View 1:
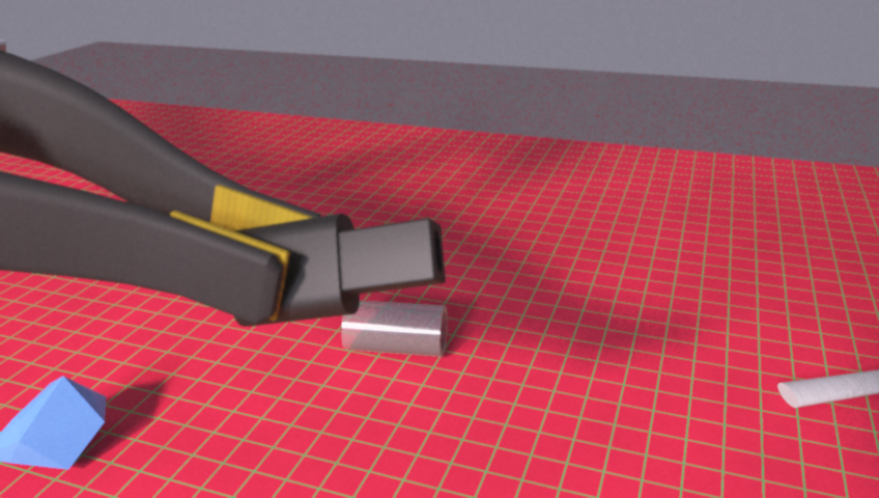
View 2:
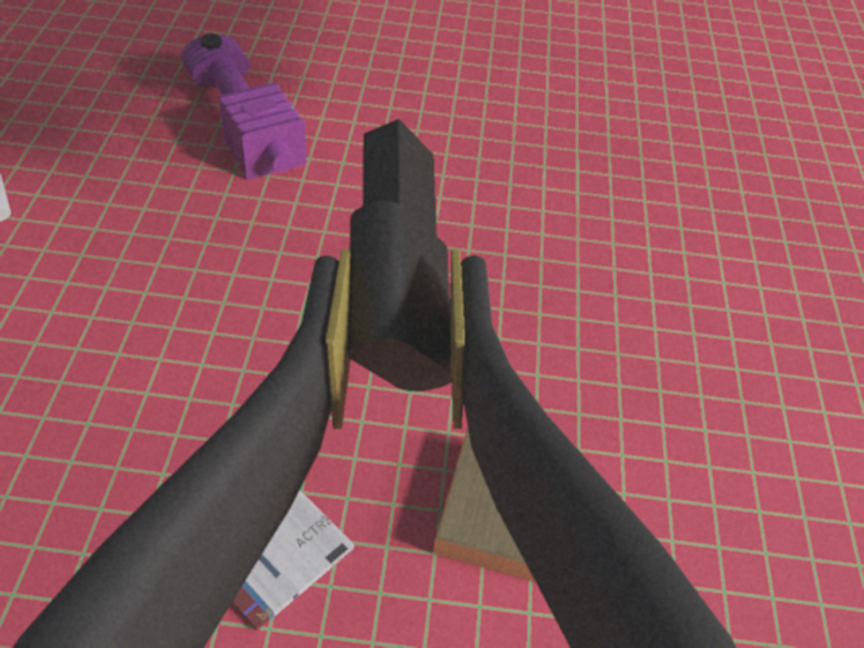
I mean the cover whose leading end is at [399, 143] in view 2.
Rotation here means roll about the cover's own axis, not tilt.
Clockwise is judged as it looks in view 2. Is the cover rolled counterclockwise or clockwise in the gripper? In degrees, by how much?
counterclockwise, 30.7 degrees

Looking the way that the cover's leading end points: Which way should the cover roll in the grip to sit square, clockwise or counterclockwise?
clockwise

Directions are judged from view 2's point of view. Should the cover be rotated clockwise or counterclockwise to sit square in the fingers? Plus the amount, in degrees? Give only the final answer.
clockwise, 30.7 degrees

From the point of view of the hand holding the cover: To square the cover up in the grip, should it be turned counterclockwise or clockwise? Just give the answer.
clockwise

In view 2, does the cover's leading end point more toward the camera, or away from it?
away
